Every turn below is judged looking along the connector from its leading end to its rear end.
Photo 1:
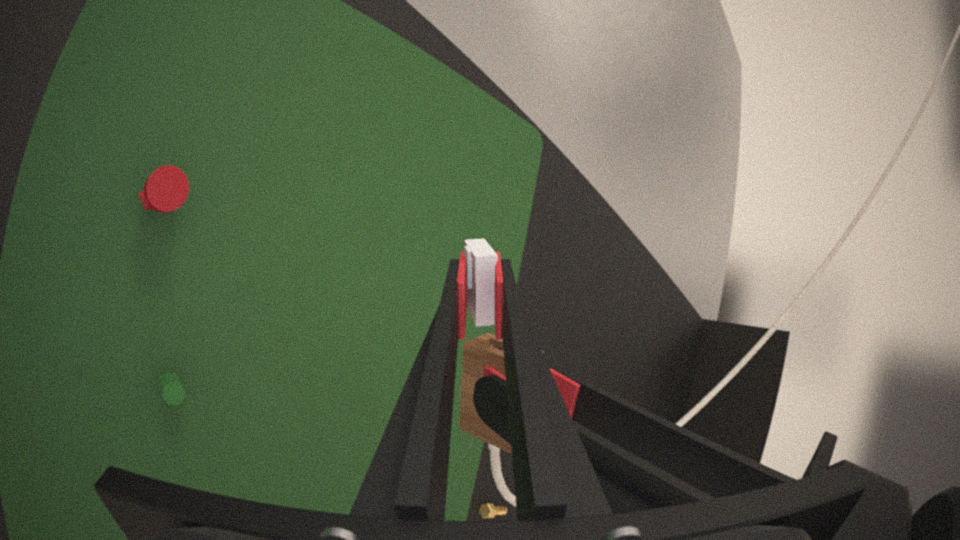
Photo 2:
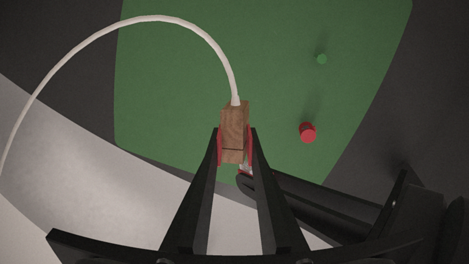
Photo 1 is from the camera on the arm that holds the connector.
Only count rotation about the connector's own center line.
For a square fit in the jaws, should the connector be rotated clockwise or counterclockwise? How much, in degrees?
12 degrees counterclockwise
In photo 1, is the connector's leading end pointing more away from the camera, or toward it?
away
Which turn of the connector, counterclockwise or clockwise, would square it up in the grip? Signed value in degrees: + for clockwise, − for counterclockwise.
-12
